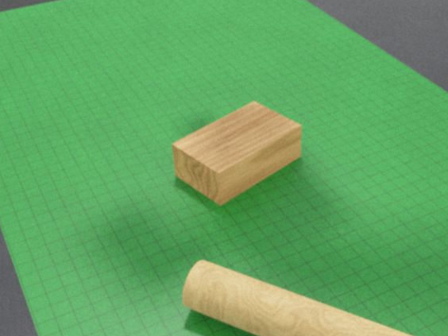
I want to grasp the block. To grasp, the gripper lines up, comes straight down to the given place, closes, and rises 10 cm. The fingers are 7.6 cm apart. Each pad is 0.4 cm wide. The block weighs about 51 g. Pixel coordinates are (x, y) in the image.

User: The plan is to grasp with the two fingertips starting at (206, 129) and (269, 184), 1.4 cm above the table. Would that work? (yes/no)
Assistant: yes
